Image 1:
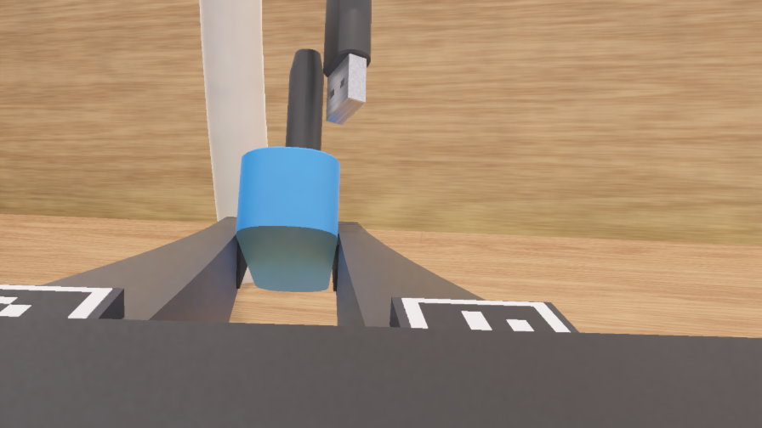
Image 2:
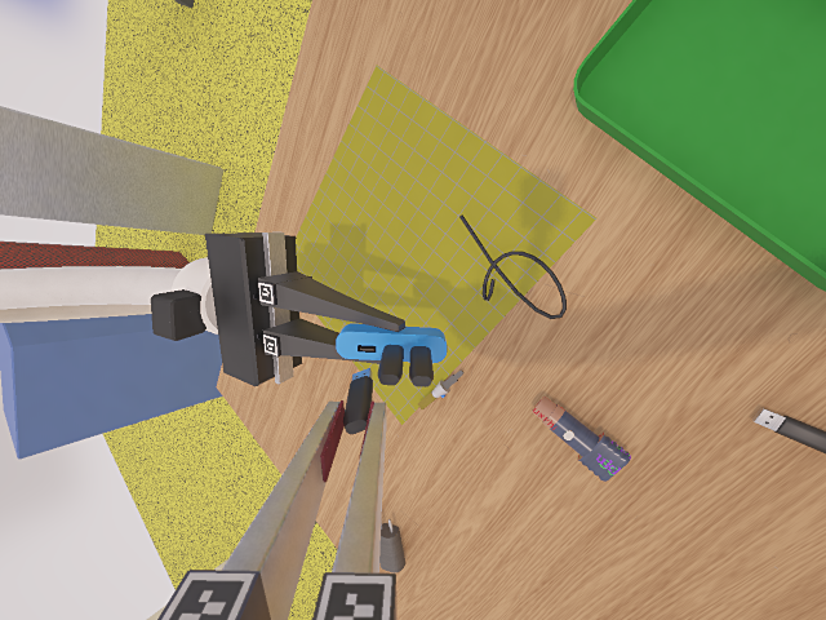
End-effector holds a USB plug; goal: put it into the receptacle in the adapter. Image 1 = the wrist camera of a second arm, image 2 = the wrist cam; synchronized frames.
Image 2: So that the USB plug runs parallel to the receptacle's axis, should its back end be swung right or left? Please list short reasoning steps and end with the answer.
Tip at [362, 373]
50 mm back along its center line: [356, 424]
If it were straight, that would be at [345, 424]
The difference has a component of 10.3 px right
At about 2.09 px/mm, that's 10.3 / 2.09 = 4.9 mm
Its back end leans asin(4.9 / 50) = 6° that way, so its tip points left
=> left

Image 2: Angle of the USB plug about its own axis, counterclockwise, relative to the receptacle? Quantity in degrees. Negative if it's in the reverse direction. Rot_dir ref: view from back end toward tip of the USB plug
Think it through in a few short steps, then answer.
Across its tip, its midline runs from [353, 377] to [371, 370]
Matched to the receptacle, that would run from [353, 373] to [372, 373]
So it's rolled about 23° counterclockwise
=> 23

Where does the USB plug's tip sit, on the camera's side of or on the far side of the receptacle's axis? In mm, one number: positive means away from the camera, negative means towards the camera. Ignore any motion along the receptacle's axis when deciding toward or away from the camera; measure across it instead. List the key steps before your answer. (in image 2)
Image 2: tip at [362, 373], receptacle at [366, 348]
Image 1: tip at [345, 112], receptacle at [300, 180]
Let g be the gap along the axis, d the offset away from image 2's camera, and s the offset to the right in image 2
s ≈ 2.7 mm
In image 2 it looks 15.5 mm out along the axis: 0.43 g + 0.9 d - 0.01 s = 15.5
In image 1 it looks 16.3 mm out along the axis: 0.95 g + 0.1 d - 0.3 s = 16.3
Solving: g = 17.1 mm, d = 9.1 mm
=> 9.1

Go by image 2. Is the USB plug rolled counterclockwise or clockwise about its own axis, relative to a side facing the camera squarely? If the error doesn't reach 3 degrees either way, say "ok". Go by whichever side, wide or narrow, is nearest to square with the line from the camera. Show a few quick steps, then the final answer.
Across its tip, its midline runs from [353, 377] to [371, 370]
Square to the camera, that would run from [353, 372] to [372, 374]
So it's rolled about 29° counterclockwise
=> counterclockwise

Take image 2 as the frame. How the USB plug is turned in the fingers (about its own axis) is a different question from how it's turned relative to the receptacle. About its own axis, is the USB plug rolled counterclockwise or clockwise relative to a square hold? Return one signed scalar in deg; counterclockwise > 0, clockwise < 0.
21

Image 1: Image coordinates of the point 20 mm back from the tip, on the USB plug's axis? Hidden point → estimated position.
[347, 39]

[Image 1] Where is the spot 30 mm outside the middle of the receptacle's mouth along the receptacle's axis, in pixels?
[306, 59]

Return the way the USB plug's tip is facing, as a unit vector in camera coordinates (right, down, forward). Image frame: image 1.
[-0.01, 0.93, -0.37]

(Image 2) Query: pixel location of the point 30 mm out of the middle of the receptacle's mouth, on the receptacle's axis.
[359, 369]

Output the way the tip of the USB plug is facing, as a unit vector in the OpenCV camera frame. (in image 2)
[-0.10, -0.29, 0.95]

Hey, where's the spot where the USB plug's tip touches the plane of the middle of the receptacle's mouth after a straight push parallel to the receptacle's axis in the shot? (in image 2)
[366, 361]

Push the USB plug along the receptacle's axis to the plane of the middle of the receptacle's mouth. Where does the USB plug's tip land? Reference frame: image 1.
[343, 182]
